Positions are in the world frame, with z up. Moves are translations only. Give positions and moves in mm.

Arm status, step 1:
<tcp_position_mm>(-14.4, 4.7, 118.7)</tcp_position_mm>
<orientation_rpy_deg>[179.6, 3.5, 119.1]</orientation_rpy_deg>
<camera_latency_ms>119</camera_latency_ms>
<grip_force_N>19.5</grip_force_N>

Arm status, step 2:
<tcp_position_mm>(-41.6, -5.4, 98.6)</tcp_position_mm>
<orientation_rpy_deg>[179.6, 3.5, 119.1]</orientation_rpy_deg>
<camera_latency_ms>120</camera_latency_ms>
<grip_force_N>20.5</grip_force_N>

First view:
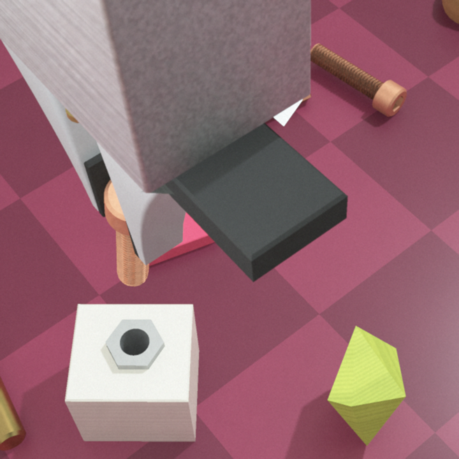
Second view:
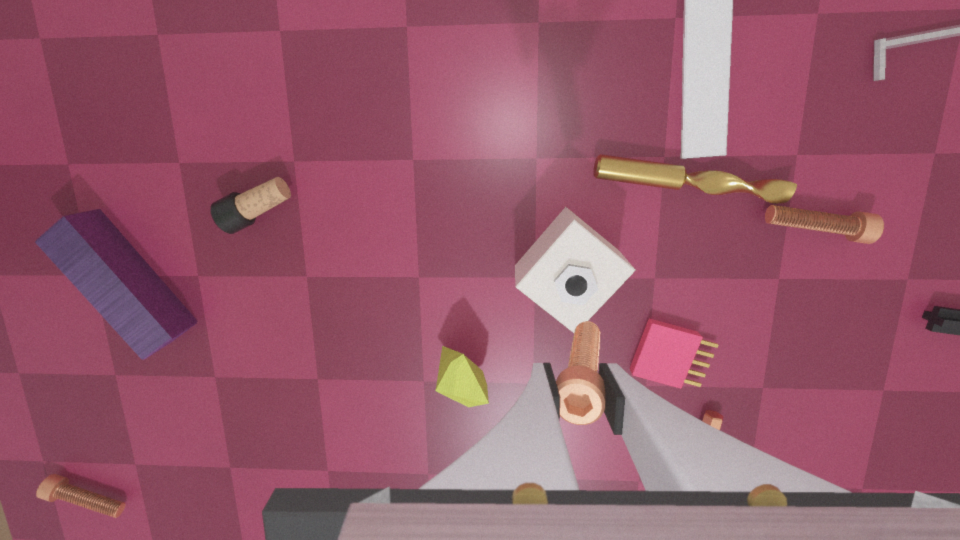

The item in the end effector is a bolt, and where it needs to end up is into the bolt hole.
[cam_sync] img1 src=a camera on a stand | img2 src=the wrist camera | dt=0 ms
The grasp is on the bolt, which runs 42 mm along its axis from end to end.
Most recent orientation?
[179.6, 3.5, 119.1]

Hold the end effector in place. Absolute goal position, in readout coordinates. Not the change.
(-41.6, -5.4, 98.6)
